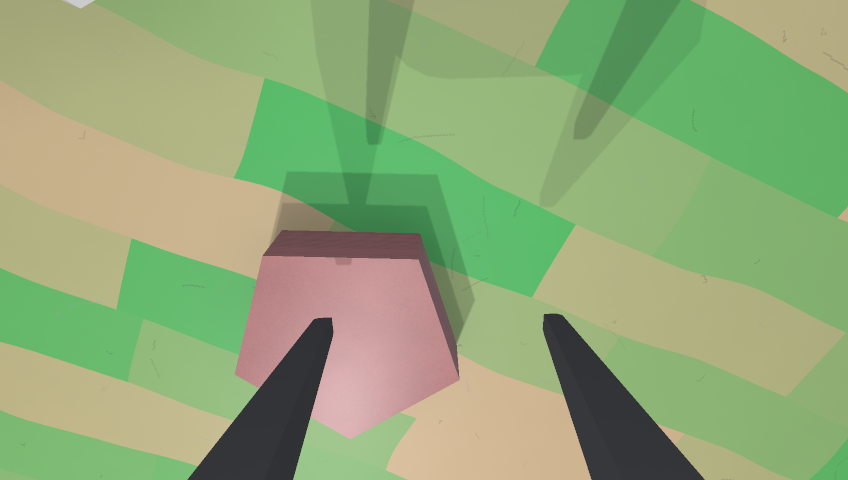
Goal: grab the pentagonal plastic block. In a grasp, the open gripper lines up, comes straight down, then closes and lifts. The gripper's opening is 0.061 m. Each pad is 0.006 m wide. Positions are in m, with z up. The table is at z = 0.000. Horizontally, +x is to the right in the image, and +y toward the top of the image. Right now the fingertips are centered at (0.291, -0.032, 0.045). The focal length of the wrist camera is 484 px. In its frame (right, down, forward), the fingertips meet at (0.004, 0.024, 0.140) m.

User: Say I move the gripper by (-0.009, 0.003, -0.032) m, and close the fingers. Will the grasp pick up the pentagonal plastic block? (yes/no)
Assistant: no

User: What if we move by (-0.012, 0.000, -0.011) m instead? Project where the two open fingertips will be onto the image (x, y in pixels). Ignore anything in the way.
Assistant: (299, 306) and (495, 302)

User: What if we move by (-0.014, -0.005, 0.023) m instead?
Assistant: (260, 393) and (503, 389)
